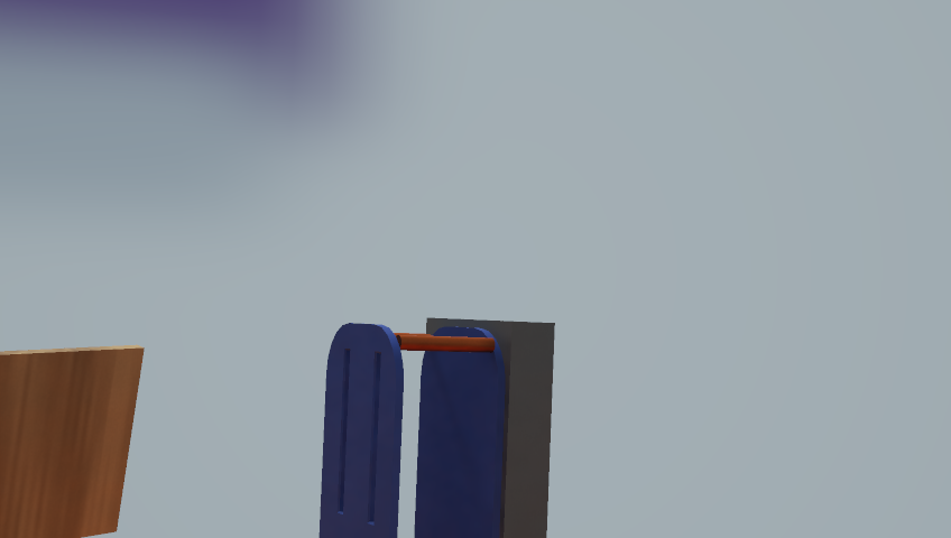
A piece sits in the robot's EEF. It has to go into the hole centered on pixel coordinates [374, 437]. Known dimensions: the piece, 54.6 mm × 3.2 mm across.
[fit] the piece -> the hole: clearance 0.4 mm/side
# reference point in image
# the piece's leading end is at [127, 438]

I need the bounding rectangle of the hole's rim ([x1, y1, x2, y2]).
[368, 353, 380, 523]
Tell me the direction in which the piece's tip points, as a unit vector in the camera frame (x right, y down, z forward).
[0.63, 0.00, 0.78]
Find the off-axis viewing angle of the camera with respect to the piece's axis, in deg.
53
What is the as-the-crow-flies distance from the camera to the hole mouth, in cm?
47.4 cm
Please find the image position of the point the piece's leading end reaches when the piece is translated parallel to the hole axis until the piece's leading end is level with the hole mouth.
[404, 437]
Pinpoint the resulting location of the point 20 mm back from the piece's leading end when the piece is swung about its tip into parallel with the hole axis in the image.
[55, 439]
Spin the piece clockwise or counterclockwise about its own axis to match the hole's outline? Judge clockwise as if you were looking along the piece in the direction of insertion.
Counterclockwise
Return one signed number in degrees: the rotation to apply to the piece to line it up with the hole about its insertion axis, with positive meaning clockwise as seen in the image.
-13
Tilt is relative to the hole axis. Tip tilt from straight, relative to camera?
22° away from the camera.
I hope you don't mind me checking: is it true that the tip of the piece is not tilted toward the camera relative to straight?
Yes
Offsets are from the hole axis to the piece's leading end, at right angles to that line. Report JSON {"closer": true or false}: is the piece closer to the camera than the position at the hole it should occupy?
{"closer": true}
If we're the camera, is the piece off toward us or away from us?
toward us
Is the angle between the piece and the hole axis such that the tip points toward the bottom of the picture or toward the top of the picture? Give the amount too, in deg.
5 degrees up
